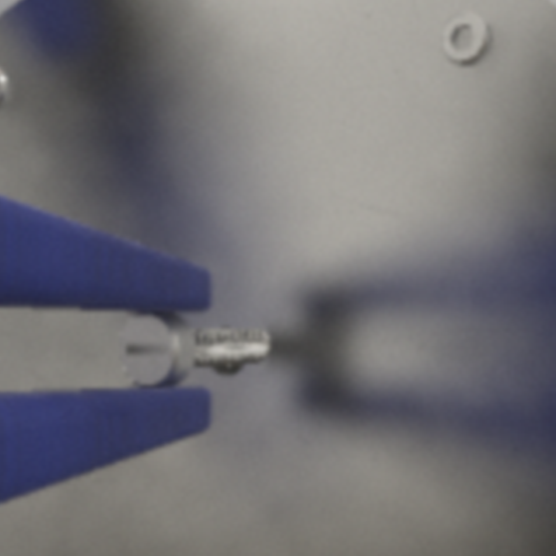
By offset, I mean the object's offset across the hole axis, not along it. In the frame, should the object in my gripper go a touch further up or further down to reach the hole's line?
down

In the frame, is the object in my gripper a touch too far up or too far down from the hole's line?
up

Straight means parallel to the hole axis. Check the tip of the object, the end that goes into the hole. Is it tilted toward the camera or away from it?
Toward the camera

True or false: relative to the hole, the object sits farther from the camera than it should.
False

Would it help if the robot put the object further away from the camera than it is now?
Yes
